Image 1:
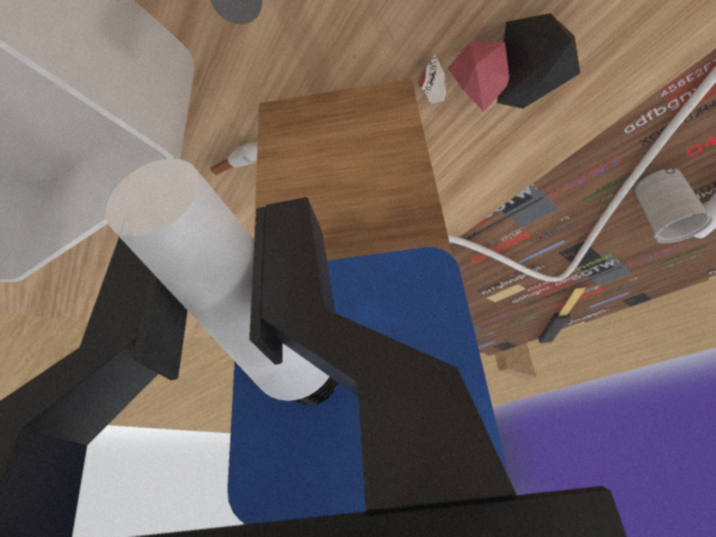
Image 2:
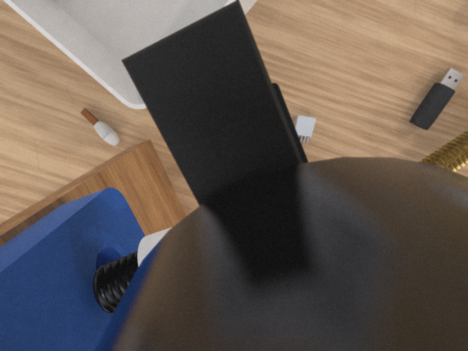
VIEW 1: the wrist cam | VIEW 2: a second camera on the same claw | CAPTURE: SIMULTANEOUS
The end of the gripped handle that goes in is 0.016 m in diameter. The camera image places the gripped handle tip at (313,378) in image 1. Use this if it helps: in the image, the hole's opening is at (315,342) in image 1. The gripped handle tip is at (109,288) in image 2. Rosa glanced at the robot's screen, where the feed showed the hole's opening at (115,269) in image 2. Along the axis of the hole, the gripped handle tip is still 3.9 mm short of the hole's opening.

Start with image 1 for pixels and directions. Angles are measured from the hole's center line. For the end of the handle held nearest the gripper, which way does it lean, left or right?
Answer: left

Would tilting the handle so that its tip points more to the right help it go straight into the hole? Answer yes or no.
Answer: no
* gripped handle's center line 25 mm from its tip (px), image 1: (284,346)

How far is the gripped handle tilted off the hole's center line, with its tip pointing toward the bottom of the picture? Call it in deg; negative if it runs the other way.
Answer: +1.8

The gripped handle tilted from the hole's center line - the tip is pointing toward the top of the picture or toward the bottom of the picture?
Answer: down
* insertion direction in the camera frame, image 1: [0.11, 0.49, 0.86]

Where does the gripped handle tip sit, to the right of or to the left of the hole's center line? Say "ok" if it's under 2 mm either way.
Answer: ok
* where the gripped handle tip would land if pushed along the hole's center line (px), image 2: (98,291)
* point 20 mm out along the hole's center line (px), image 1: (300,316)

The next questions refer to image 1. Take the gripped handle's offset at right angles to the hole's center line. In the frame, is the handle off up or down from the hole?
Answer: down

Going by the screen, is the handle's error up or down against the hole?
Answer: The error is down on the screen.
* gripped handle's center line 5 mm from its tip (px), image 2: (122,283)
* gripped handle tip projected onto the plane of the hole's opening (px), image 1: (315,382)

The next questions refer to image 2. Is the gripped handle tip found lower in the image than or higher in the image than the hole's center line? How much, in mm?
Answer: lower, 6 mm

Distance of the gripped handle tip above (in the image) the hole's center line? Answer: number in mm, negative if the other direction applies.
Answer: -6
